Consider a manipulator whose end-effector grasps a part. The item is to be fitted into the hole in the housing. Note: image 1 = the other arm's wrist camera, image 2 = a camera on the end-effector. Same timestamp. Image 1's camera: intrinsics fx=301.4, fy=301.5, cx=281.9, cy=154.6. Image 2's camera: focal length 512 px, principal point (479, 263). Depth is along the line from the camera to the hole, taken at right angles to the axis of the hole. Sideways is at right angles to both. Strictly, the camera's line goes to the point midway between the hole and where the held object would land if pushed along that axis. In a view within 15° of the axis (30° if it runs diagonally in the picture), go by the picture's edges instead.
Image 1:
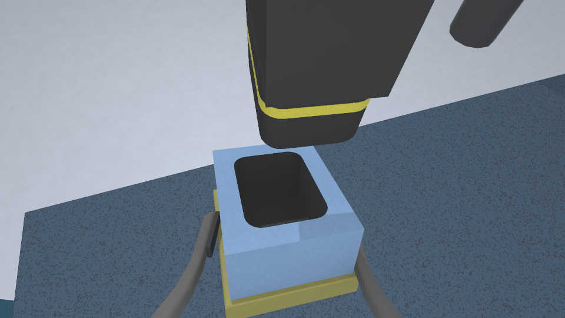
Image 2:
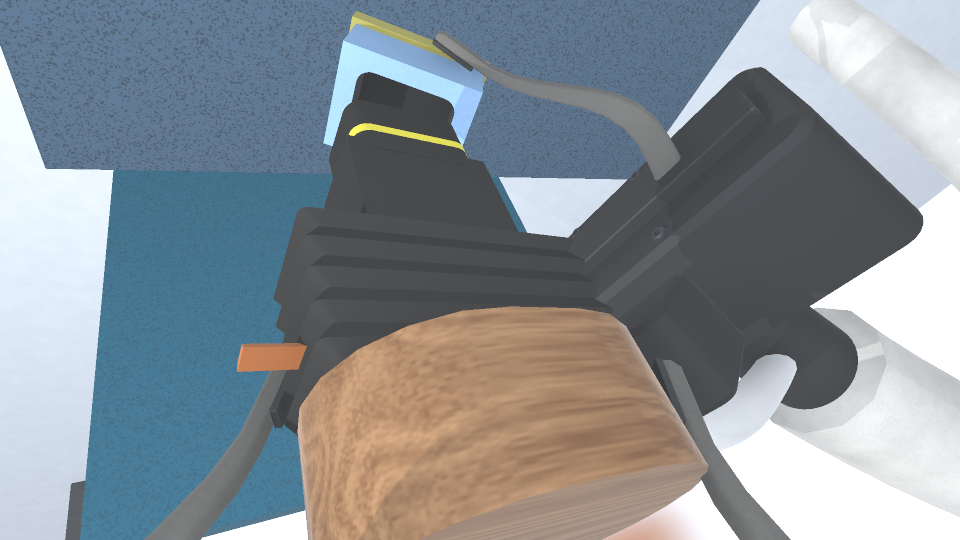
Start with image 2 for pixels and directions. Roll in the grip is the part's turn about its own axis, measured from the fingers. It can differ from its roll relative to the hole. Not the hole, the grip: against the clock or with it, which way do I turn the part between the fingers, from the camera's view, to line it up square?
against
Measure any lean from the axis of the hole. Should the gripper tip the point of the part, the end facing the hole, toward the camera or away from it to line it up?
Away from it
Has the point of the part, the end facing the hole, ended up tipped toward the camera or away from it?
Toward the camera
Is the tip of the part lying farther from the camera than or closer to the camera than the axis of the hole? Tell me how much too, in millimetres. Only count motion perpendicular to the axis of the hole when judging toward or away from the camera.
Closer, 4.7 mm
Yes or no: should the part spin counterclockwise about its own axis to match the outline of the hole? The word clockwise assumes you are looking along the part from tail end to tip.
Yes
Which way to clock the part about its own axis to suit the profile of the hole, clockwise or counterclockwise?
Counterclockwise
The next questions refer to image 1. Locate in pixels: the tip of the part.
(298, 97)
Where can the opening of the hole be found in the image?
(276, 183)
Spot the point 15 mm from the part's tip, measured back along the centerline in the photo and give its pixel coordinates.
(306, 41)
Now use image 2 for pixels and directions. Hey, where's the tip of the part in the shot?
(391, 142)
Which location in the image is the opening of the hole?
(400, 118)
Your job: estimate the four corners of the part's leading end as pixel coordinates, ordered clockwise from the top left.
(348, 96), (453, 121), (426, 180), (328, 164)
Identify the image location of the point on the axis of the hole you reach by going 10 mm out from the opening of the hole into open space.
(395, 133)
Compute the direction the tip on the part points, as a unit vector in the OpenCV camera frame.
[-0.31, -0.74, 0.60]
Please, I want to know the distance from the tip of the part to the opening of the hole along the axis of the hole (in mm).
24.7 mm
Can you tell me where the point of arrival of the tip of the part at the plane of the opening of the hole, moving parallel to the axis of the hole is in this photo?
(404, 104)
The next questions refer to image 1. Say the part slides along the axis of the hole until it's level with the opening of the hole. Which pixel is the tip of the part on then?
(293, 181)
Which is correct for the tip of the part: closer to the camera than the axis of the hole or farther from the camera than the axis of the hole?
Farther
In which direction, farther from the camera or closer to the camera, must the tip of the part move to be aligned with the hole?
Closer
